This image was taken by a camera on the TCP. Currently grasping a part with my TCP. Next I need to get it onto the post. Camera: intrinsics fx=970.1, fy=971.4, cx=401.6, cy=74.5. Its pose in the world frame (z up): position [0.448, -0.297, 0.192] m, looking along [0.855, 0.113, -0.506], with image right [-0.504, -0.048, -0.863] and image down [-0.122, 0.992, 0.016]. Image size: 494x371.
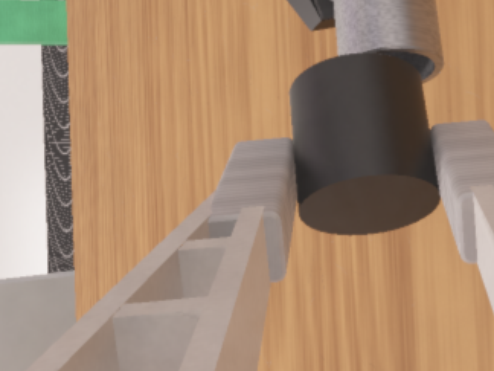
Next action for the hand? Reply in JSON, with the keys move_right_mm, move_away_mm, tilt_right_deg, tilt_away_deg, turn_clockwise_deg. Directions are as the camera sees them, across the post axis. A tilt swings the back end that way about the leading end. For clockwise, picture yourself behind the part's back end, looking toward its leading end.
{"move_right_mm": 6.0, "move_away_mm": 0.0, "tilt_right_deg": -2, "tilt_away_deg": 7, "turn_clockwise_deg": 0}
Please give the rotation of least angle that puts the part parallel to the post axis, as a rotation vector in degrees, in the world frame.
[-2, 0, -7]
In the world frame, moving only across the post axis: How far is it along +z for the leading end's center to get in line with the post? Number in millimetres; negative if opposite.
-5.3
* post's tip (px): x=392, y=71
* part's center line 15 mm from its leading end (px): x=366, y=174
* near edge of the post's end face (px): x=391, y=48
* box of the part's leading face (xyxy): [289, 51, 421, 121]
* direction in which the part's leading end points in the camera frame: [-0.13, -0.85, 0.52]
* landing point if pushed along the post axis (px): x=354, y=74
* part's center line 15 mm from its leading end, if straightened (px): x=364, y=178
